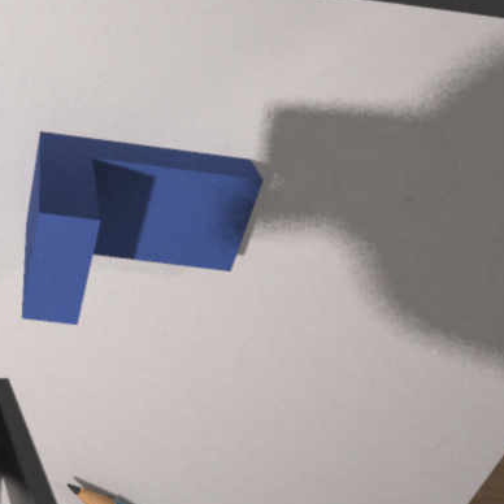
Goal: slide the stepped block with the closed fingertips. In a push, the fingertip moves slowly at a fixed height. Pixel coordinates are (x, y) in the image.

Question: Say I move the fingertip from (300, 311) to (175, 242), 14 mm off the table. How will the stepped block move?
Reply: It slides along with almost no turn.
